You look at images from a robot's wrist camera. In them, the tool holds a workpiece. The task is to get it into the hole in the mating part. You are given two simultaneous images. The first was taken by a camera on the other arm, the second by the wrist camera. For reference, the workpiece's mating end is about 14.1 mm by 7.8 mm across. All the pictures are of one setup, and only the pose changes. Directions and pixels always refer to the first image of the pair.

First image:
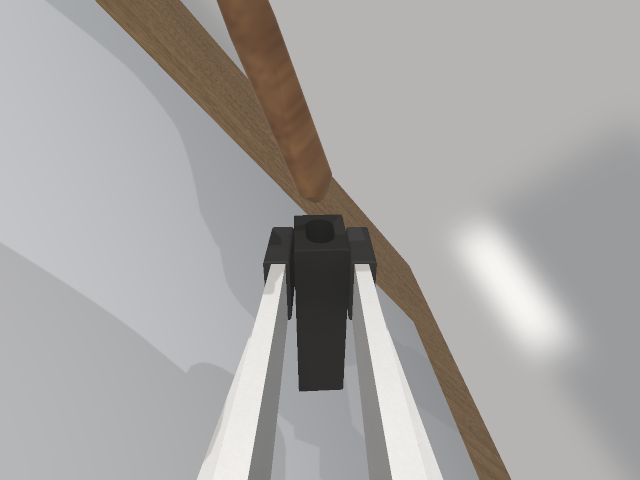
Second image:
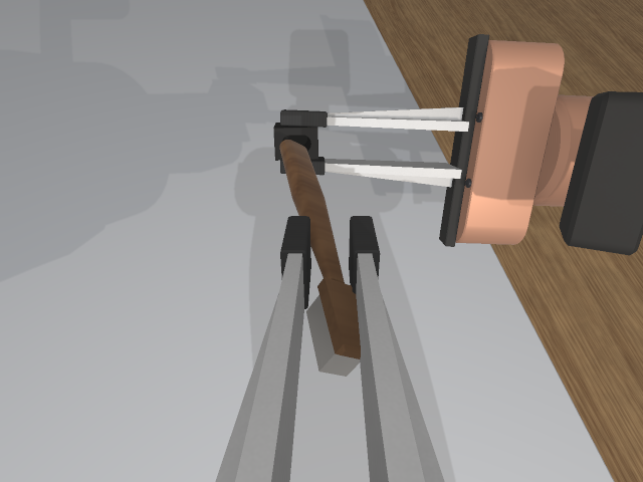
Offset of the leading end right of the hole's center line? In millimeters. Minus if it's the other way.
0.0

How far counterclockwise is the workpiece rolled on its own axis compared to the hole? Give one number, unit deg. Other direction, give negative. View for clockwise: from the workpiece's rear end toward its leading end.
-30

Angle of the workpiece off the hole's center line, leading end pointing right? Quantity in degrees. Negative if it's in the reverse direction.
19

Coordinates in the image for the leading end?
[319, 194]

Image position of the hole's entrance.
[319, 230]

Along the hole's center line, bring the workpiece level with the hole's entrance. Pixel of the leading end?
[319, 227]

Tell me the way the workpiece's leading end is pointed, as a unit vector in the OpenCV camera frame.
[0.32, 0.75, 0.58]

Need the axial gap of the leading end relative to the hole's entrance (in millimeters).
11.3

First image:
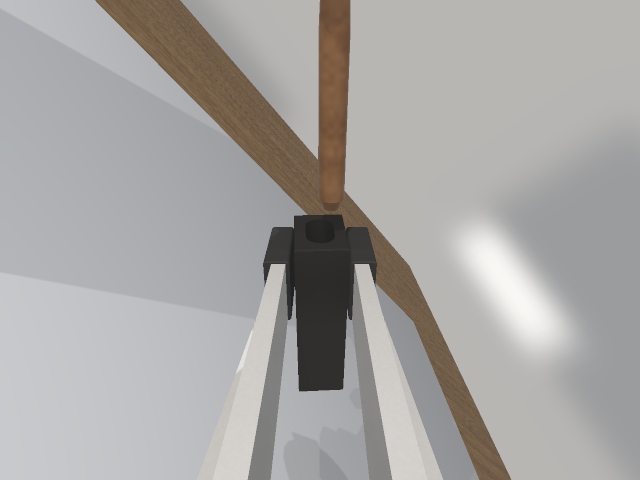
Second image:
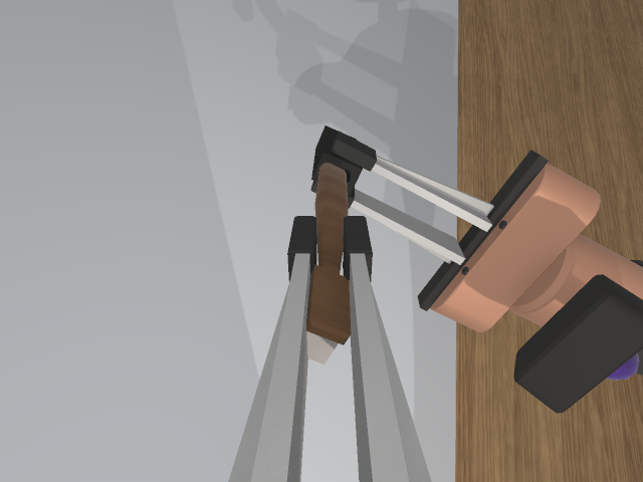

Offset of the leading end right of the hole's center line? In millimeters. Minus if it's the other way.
3.3

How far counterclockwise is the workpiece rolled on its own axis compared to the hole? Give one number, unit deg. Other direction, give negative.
-2

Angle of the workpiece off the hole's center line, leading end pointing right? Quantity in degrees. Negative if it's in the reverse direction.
0

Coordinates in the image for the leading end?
[330, 205]

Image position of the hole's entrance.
[319, 230]

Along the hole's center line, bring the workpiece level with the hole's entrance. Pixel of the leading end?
[330, 224]

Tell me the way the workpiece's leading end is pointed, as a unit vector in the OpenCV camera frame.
[0.00, 0.87, 0.50]

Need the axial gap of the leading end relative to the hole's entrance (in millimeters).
6.9

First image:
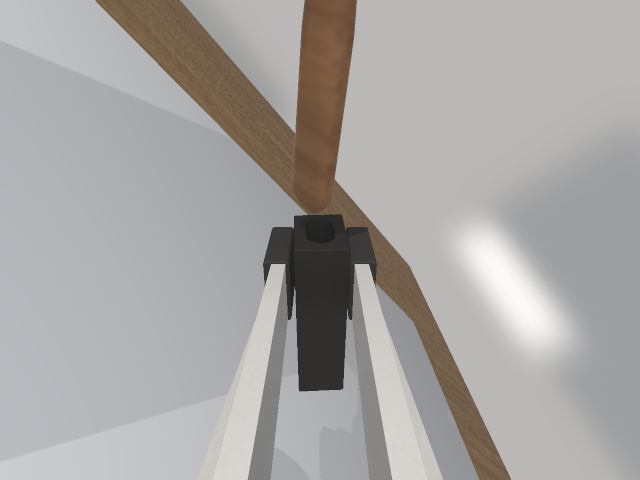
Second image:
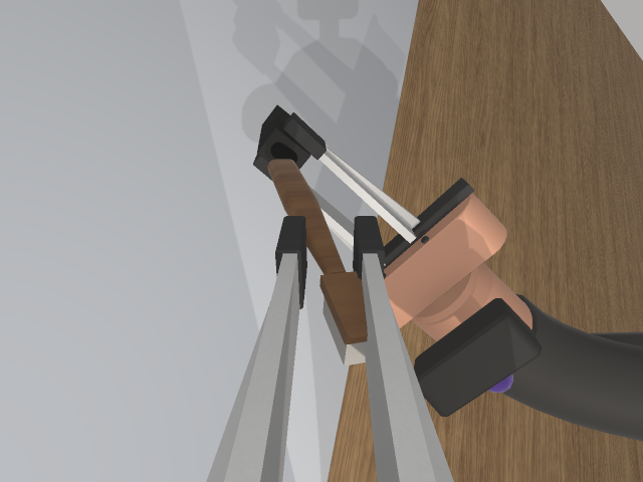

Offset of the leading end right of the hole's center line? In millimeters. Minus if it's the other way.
-2.9

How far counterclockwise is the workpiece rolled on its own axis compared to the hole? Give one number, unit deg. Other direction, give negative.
37

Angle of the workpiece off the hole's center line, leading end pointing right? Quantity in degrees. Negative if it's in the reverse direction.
-5

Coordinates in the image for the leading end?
[310, 205]

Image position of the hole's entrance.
[319, 230]

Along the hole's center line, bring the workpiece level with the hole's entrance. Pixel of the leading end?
[310, 230]

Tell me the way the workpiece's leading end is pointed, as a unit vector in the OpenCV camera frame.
[-0.10, 0.77, 0.63]

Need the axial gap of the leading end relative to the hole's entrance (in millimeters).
8.6

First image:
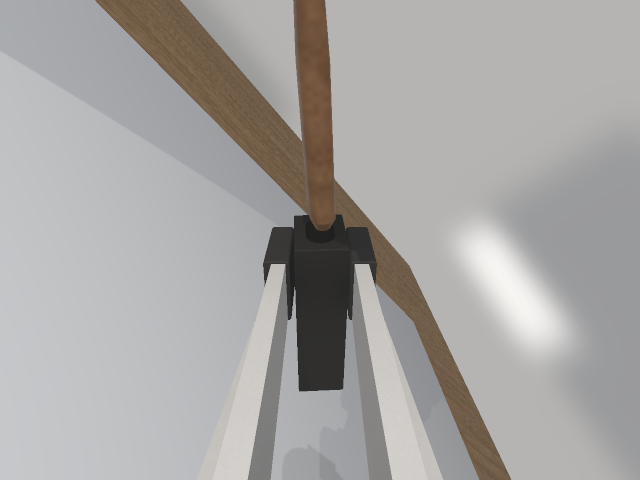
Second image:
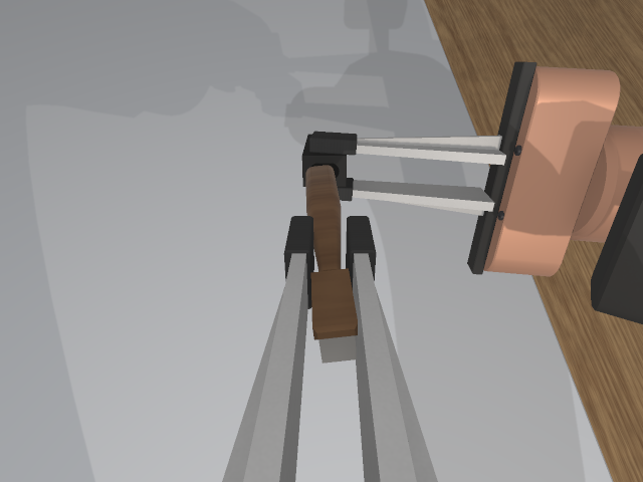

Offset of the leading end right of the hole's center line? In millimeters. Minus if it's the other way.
0.6

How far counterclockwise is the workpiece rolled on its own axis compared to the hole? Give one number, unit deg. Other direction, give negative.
6

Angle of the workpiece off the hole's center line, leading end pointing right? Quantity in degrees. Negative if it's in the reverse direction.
3

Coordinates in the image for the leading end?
[321, 223]

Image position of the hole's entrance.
[319, 230]

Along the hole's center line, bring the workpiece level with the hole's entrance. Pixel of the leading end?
[321, 227]

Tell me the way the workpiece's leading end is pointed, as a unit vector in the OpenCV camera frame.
[0.05, 0.83, 0.56]

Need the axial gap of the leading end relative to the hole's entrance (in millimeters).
1.2
